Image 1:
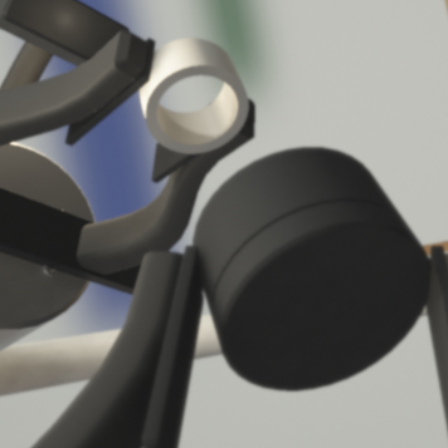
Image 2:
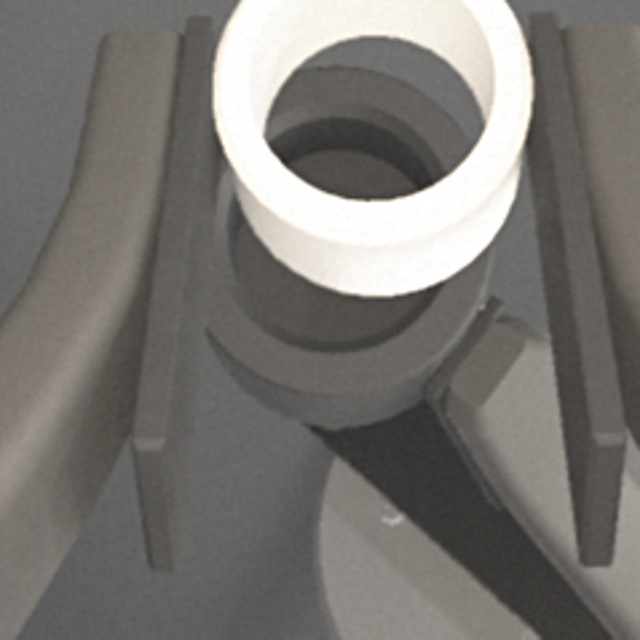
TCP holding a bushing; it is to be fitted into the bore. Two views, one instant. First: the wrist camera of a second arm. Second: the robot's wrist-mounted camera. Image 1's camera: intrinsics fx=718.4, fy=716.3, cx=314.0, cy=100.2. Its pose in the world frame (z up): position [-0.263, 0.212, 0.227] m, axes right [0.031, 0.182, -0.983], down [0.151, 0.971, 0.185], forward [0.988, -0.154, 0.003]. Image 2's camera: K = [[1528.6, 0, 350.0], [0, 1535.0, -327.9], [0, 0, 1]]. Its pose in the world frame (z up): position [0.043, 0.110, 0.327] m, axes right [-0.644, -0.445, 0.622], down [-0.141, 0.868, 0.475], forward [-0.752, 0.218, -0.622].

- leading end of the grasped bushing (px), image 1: [198, 110]
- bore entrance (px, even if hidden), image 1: [290, 228]
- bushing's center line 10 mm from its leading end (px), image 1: [191, 92]
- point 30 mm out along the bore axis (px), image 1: [252, 150]
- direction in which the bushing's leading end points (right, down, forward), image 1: [0.30, 0.51, -0.81]
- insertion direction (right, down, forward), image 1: [0.33, 0.49, -0.81]
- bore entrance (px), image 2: [334, 221]
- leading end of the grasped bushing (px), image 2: [374, 142]
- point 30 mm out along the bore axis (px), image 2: [328, 150]
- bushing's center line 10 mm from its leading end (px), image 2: [373, 105]
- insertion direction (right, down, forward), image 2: [0.02, 0.56, 0.83]
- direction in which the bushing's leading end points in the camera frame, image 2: [0.03, 0.58, 0.81]
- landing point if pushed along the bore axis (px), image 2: [376, 275]
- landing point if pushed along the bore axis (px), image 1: [251, 243]
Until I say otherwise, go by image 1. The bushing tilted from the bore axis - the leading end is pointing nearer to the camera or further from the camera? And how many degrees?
0.5° further
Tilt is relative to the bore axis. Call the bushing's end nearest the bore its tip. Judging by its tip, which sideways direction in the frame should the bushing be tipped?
Right
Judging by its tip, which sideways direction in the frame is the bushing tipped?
Left
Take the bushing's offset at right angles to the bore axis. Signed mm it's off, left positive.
8 mm
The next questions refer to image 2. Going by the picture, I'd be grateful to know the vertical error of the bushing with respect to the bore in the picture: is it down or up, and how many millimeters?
Down, 7 mm
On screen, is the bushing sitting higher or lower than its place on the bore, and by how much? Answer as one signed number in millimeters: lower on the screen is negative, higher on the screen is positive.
-7 mm
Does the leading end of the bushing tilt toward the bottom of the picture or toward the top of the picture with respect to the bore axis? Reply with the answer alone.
down
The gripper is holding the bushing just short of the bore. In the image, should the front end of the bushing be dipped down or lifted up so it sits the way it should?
up
